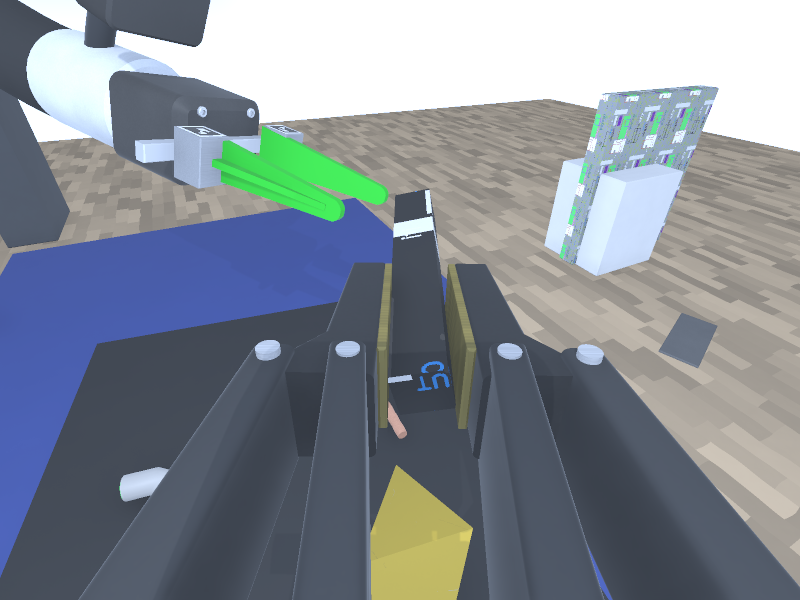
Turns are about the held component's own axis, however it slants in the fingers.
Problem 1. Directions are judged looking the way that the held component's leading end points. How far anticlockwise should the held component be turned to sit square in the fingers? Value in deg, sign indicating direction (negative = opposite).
-13

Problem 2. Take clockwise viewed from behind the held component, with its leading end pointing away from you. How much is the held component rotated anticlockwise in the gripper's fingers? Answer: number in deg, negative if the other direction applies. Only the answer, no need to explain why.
13

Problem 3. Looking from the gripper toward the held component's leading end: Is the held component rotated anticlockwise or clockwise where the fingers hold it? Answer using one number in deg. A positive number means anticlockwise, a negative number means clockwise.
13
